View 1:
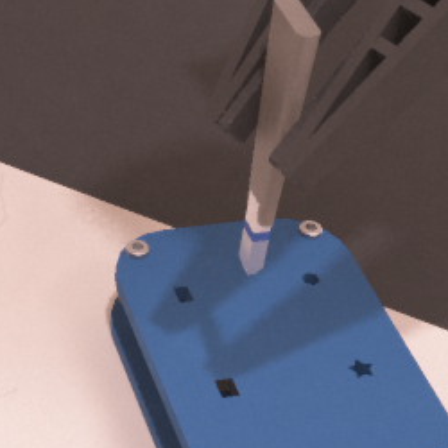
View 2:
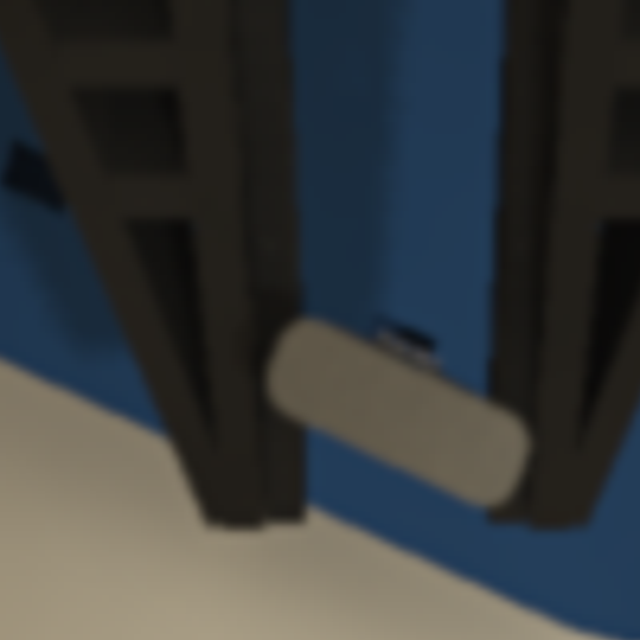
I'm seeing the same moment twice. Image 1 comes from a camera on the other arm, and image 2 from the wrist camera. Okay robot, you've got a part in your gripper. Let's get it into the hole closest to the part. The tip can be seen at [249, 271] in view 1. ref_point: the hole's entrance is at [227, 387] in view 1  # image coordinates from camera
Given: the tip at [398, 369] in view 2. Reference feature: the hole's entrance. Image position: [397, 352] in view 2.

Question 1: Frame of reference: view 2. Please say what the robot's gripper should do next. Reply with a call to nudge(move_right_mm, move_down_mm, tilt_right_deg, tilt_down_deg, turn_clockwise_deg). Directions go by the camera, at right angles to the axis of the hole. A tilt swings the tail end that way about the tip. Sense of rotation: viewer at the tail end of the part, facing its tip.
nudge(0.0, 0.0, 0, 0, 0)
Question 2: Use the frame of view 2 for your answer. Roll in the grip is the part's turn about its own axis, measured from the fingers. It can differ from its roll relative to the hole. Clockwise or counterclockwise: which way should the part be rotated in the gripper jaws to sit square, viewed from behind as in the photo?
Counterclockwise
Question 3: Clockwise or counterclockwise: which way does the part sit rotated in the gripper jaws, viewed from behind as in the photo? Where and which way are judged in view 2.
Clockwise
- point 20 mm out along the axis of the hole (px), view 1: [244, 297]
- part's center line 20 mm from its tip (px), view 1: [268, 165]
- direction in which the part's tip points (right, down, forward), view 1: [-0.10, 0.73, 0.67]
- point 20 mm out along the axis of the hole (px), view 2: [398, 365]
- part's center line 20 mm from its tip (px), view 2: [398, 386]
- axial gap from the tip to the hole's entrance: 25.5 mm
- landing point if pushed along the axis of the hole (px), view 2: [397, 353]
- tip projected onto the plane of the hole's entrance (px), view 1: [226, 387]
